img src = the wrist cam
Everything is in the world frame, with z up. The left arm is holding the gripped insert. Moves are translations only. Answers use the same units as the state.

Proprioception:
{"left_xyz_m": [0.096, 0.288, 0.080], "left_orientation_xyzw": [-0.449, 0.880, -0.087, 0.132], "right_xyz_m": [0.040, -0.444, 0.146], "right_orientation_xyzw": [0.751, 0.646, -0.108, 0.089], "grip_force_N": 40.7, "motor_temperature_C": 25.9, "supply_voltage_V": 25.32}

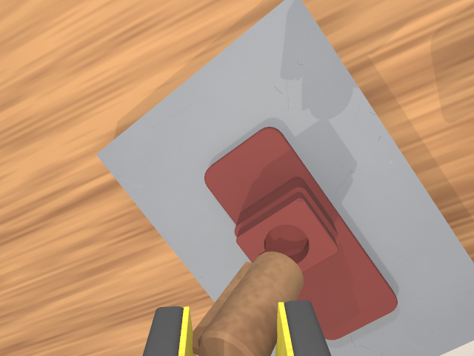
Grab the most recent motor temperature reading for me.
25.9 C
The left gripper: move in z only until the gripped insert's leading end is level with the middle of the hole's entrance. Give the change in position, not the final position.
[0.000, 0.000, -0.030]
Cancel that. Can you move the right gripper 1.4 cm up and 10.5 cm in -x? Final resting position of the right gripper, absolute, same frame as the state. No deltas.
[-0.065, -0.444, 0.160]
